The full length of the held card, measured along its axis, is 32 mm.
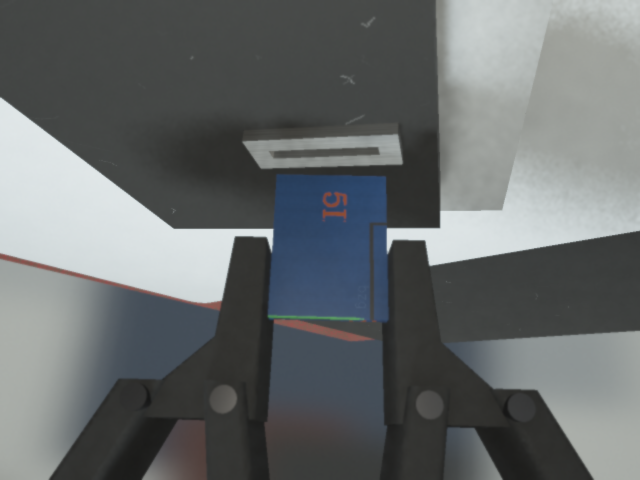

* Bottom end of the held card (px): (331, 177)
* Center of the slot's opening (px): (323, 153)
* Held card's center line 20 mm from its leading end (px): (329, 263)
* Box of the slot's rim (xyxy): [268, 146, 380, 158]
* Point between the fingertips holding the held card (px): (329, 256)
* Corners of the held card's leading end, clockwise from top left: (276, 173), (385, 176), (384, 180), (277, 178)
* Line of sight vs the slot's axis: 61°
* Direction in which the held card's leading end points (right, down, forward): [0.03, -0.94, 0.35]
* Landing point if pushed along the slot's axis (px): (333, 149)

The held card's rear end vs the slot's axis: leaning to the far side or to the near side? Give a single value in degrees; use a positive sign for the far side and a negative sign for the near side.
-1

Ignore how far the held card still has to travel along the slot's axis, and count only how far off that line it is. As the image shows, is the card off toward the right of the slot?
Yes

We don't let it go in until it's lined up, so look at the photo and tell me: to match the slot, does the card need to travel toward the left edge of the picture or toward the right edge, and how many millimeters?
Toward the left edge, 2.2 mm

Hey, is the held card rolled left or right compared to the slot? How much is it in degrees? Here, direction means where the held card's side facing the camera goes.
Right, 12°

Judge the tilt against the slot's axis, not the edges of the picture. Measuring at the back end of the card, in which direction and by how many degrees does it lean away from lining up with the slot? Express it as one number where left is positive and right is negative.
-3°

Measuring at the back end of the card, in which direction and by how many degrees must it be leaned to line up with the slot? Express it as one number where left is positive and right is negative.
+3°

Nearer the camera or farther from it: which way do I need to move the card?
Farther from it.

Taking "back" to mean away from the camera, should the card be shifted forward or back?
back
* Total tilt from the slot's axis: 3°
